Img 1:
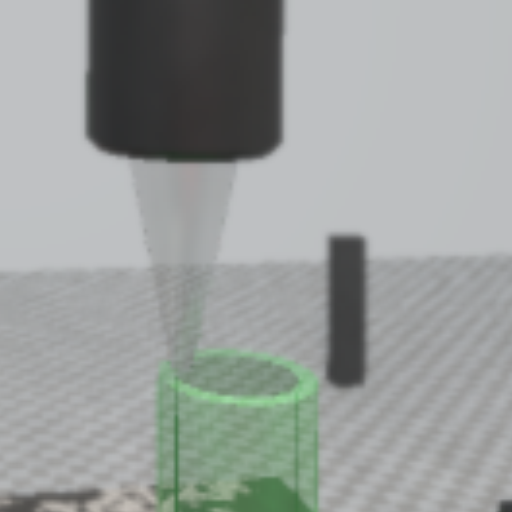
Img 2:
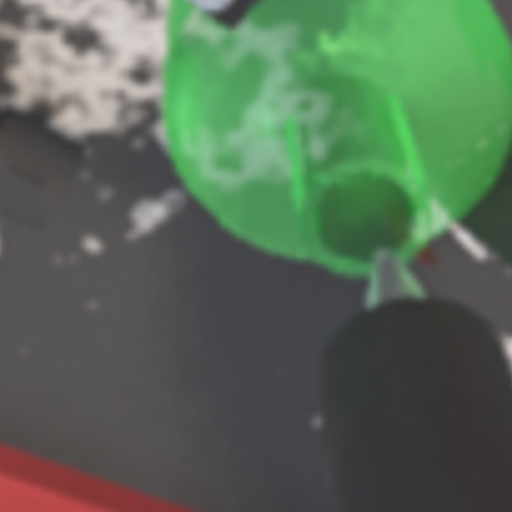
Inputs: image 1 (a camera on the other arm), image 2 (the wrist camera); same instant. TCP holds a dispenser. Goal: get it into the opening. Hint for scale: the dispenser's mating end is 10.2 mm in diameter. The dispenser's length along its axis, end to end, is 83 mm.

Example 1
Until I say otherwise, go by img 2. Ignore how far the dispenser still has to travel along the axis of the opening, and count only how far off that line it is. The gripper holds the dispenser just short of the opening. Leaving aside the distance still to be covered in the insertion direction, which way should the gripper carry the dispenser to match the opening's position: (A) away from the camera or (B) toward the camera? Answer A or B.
B

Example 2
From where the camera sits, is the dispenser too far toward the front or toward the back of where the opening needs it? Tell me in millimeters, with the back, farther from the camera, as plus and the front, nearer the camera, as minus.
+5 mm

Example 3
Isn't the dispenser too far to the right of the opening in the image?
Yes
